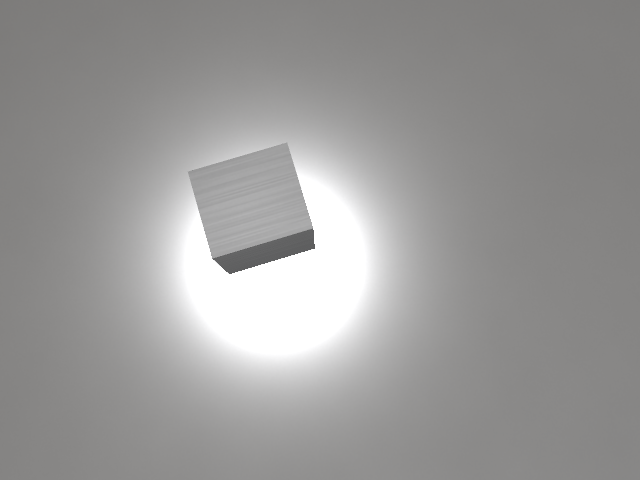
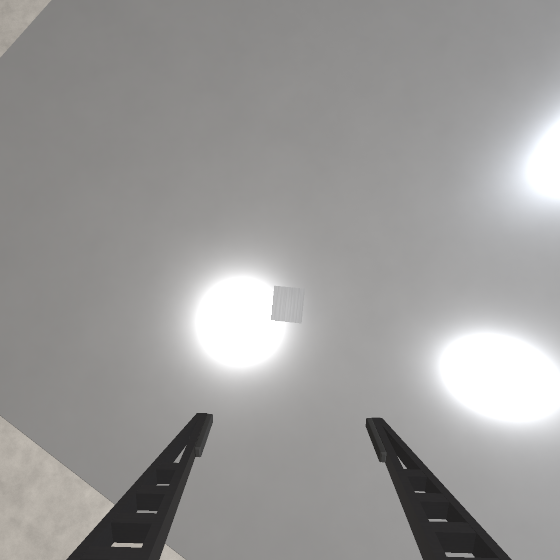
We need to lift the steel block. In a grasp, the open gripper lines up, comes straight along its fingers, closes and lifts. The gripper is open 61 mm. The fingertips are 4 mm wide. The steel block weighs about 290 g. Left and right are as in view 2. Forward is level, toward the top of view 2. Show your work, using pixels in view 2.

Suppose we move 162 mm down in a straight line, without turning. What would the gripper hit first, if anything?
Path of the gripper's tip: (289, 419) to (284, 362)
Height above the table: 193 mm to 31 mm
Nothing is in the way.
Answer: Nothing
